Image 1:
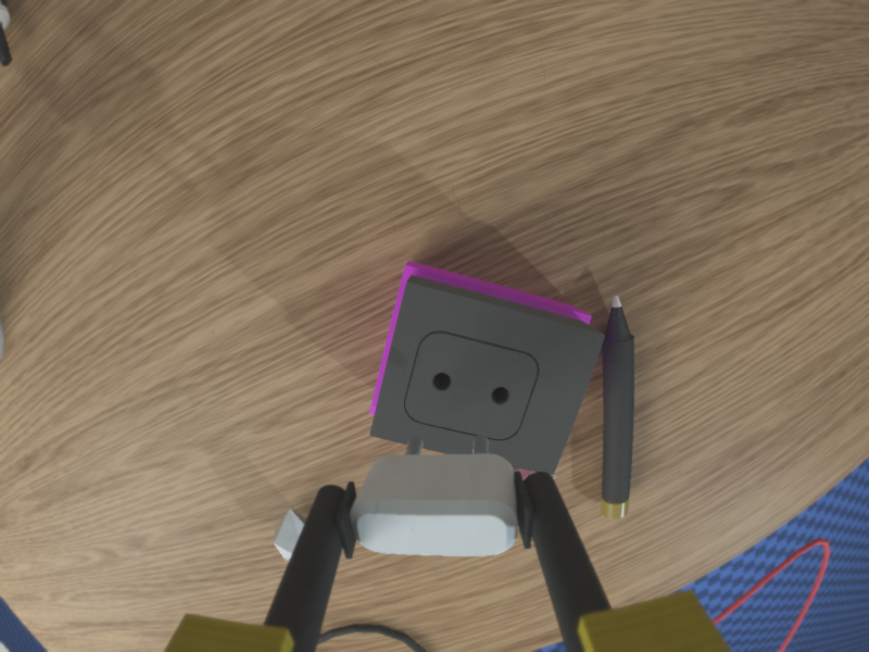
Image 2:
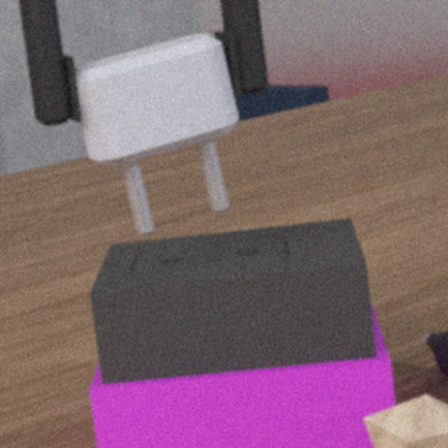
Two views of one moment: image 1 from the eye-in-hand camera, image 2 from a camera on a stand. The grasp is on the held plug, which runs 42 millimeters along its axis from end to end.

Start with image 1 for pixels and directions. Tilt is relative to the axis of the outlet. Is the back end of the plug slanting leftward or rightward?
It slants leftward.
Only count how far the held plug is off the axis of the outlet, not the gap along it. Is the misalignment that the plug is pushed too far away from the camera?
Yes
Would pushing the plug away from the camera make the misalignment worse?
Yes
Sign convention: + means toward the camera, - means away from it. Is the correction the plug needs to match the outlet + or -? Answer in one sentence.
The correction is +.
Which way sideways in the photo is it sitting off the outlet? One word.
left
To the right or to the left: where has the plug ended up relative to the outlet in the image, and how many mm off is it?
To the left, 9 mm
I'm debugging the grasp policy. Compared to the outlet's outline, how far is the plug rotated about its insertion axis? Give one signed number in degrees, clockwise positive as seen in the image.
-19°
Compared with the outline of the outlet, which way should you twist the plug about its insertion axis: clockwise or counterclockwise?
Twist it clockwise.
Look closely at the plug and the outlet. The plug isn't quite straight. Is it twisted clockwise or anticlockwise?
anticlockwise
